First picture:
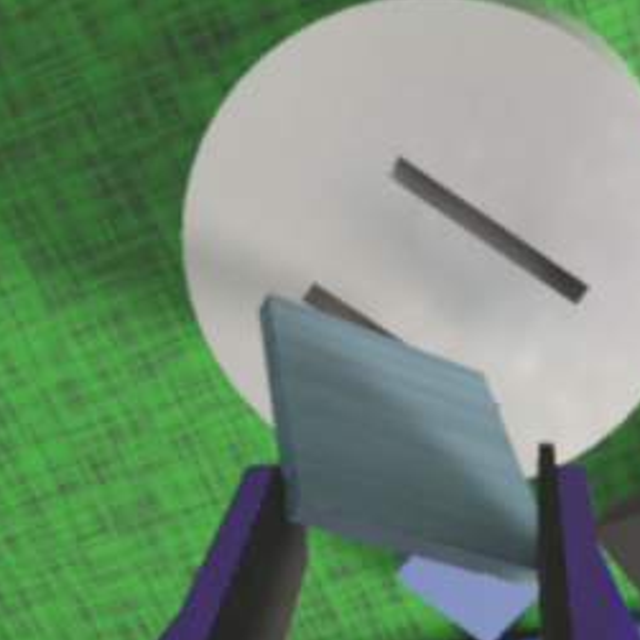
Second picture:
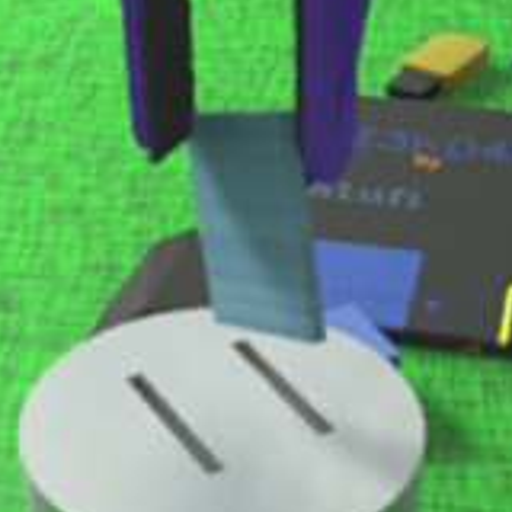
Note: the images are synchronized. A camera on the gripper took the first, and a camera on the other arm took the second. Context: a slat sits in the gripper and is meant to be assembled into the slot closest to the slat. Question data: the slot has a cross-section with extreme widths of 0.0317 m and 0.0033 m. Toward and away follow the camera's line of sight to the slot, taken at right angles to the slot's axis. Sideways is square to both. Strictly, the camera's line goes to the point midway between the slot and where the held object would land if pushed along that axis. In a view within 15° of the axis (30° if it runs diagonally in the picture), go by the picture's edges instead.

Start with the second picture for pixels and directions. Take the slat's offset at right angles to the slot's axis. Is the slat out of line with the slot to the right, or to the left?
left
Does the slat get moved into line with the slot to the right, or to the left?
right
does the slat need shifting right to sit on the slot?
yes
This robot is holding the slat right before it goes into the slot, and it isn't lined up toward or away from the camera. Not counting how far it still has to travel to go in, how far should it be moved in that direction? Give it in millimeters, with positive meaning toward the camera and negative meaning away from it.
-7.3 mm
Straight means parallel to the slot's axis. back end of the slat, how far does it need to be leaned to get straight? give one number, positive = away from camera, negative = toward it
-21°
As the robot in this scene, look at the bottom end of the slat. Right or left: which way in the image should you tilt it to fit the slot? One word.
left
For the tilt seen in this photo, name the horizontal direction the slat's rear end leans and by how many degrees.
Left, 9°
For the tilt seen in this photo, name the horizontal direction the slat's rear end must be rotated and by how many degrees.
Right, 9°
